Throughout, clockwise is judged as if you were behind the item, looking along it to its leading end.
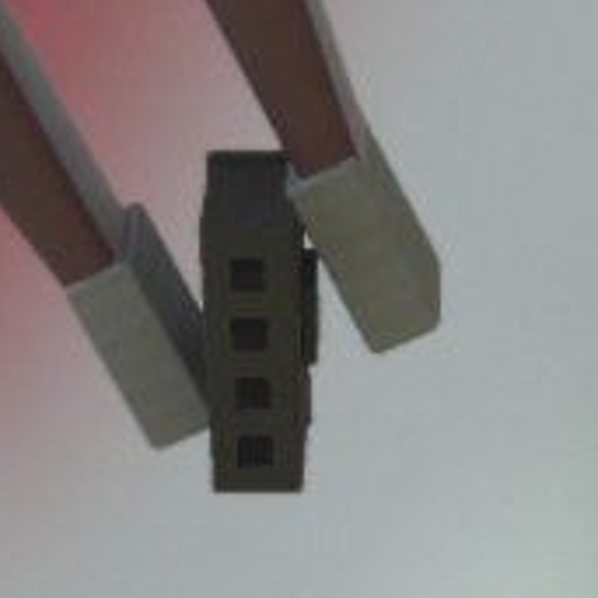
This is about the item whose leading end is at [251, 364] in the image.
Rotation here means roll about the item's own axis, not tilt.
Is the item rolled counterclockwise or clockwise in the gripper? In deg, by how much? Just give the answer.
Counterclockwise, 24°

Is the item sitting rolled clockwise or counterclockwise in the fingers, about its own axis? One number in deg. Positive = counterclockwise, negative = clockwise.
24
